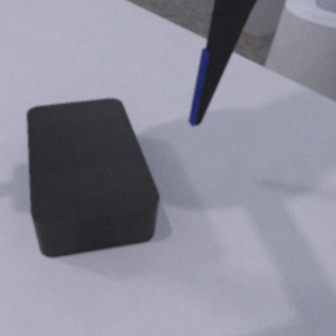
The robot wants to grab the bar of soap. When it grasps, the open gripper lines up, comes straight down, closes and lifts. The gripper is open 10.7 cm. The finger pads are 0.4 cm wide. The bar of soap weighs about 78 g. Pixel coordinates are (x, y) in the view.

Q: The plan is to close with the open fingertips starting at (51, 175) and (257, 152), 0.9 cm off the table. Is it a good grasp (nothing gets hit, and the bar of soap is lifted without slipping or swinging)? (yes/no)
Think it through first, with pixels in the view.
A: Way in: a finger hits the bar of soap at (47, 151).
Answer: no
